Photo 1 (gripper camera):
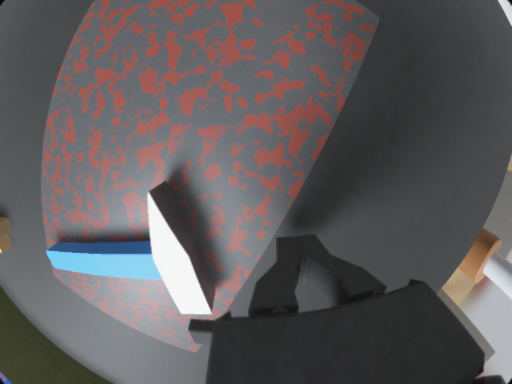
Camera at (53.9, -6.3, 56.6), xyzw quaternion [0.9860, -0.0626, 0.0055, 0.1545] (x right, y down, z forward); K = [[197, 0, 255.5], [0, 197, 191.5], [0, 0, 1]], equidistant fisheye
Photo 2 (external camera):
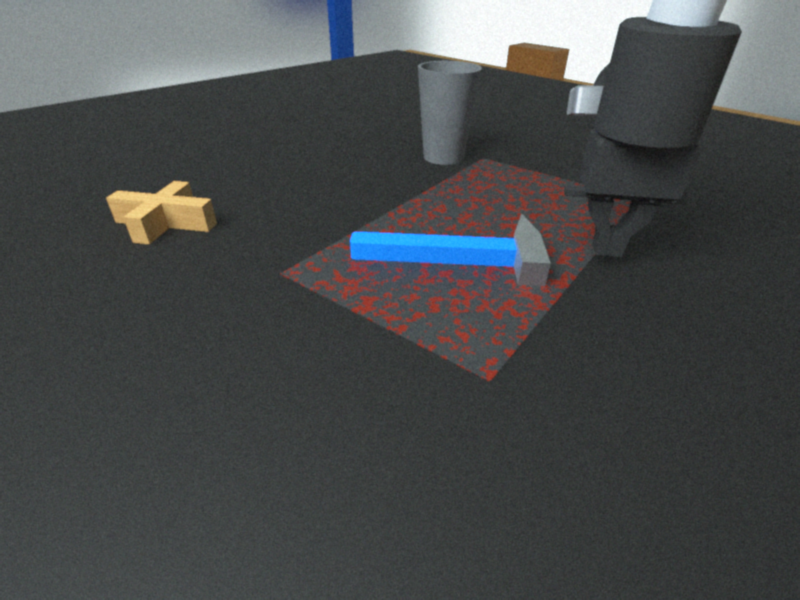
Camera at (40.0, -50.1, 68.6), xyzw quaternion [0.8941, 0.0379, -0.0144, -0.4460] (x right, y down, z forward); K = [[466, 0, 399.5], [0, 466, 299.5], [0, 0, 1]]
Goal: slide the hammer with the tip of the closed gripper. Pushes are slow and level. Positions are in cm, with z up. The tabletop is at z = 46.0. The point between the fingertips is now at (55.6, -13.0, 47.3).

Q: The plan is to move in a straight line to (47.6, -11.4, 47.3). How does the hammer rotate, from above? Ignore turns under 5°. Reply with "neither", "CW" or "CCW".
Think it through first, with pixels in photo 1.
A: The push goes from (295, 248) to (156, 237).
In photo 1, it goes mostly left.
The center of mass is at (171, 265).
The push's line passes above the center of mass.
Pushing left, above the center of mass, turns it counterclockwise.
Answer: CCW

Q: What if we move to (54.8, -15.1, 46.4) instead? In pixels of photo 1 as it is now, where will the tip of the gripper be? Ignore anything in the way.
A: (281, 267)

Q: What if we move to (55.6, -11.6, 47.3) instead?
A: (294, 227)

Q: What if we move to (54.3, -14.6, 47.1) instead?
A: (274, 269)

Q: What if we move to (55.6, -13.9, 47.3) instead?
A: (295, 260)
